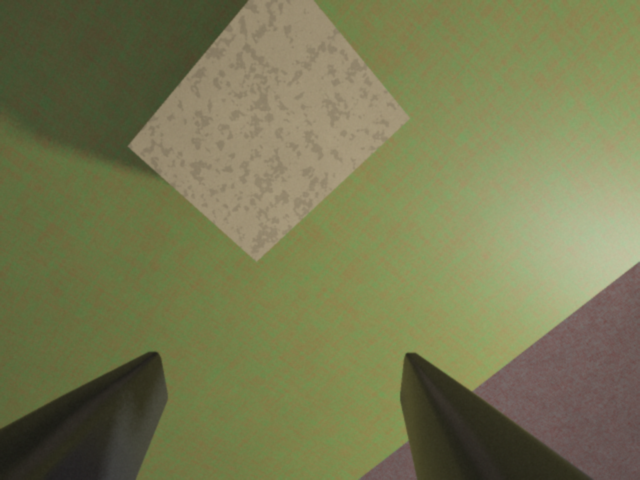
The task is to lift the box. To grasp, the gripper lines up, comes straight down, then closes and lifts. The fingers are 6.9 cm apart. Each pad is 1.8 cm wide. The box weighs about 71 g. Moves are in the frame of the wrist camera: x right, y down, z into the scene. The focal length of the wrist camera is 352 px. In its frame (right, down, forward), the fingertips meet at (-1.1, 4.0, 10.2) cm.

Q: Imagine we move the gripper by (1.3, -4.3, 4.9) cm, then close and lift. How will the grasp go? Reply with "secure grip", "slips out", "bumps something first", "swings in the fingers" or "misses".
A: bumps something first

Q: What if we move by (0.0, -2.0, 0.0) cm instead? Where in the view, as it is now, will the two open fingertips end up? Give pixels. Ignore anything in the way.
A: (164, 307) and (401, 308)

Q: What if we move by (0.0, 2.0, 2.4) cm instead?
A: (194, 403) and (386, 404)

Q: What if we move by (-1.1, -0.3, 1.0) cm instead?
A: (142, 355) and (358, 356)
